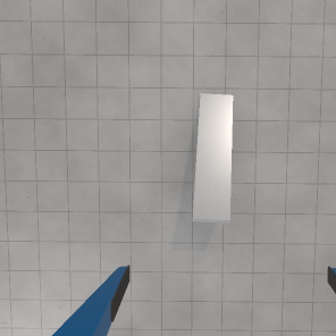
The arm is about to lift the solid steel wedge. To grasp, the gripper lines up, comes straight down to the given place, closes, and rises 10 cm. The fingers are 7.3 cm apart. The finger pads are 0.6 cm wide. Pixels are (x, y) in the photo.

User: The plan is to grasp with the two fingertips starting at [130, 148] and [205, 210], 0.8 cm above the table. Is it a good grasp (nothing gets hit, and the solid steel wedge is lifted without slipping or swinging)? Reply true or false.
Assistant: false
